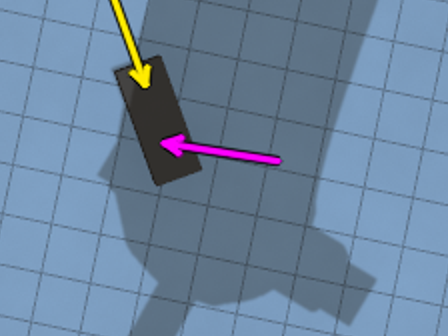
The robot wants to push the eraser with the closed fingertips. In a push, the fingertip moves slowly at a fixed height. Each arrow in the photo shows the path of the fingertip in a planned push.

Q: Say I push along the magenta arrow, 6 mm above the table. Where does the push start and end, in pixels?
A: From [277, 161] to [164, 143]

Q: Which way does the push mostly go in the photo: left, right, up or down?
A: left

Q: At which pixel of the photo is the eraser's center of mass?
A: [157, 120]

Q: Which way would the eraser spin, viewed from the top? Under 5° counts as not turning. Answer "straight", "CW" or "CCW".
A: CW
